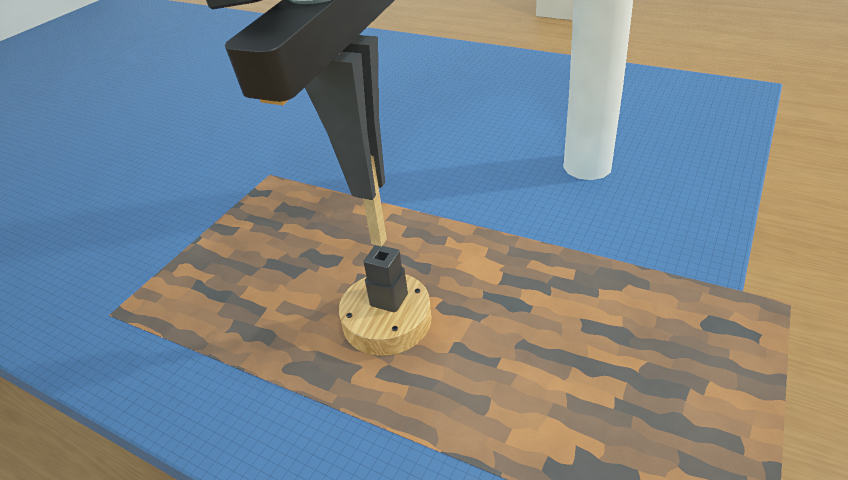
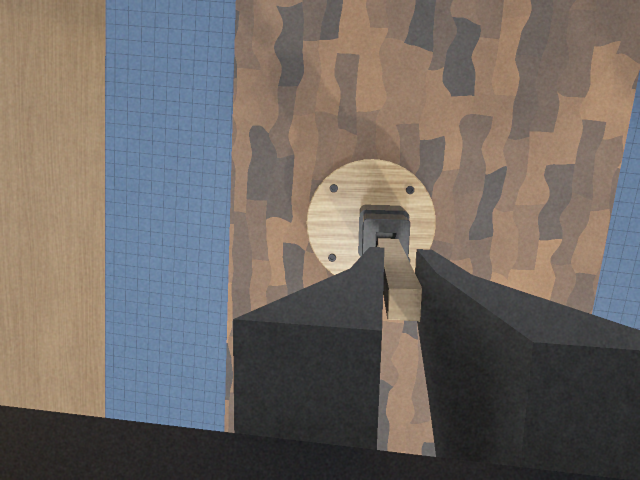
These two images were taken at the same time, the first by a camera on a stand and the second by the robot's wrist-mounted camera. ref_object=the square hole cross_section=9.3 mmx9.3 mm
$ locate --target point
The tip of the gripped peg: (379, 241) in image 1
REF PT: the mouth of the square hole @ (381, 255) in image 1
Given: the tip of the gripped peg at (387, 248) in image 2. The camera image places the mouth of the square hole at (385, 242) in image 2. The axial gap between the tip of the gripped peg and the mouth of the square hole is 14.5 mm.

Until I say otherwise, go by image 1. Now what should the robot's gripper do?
It's lined up and straight, so guide it straight in.
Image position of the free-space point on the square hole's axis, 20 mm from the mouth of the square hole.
(378, 236)
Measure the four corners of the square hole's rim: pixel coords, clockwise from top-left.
(378, 250), (389, 253), (384, 260), (373, 257)
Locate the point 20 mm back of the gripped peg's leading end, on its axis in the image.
(375, 221)
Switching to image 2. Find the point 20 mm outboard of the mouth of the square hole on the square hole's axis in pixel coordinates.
(388, 250)
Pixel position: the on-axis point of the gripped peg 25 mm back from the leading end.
(391, 261)
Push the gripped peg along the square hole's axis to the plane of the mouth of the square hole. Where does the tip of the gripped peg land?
(385, 242)
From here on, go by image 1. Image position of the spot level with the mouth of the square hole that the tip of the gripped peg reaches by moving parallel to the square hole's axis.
(381, 255)
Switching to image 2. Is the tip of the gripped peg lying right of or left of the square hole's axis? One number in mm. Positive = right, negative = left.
0.0
